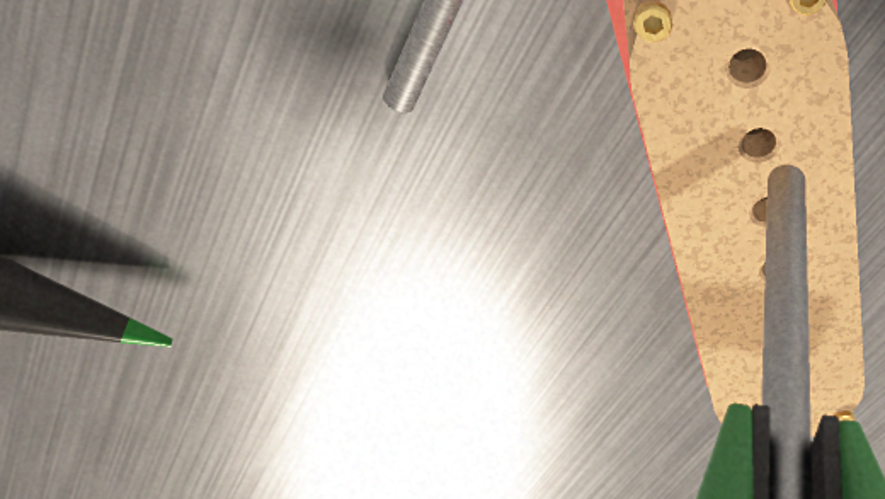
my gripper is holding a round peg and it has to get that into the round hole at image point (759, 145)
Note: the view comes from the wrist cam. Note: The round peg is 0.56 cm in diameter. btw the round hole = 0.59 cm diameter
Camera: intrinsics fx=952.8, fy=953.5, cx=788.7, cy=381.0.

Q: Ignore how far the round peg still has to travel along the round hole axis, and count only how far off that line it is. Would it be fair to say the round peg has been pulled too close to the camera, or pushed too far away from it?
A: pulled
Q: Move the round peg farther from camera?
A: Yes
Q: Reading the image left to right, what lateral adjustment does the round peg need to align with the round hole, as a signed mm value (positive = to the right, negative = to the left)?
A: -3 mm
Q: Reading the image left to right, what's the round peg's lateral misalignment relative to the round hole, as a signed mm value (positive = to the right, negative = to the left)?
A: +3 mm
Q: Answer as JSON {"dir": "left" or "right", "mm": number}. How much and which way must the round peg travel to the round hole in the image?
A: {"dir": "left", "mm": 3}
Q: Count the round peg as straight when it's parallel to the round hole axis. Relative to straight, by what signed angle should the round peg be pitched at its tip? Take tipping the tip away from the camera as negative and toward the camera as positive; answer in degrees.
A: +7°
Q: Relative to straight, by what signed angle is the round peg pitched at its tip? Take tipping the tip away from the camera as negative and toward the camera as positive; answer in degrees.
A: -7°
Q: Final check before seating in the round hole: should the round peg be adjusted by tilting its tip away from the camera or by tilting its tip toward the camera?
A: It should be adjusted by tilting its tip 7° toward the camera.
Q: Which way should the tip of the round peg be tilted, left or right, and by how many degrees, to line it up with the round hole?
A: Left, 8 degrees
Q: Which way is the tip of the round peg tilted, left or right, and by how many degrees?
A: Right, 8 degrees
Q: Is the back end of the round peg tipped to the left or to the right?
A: left
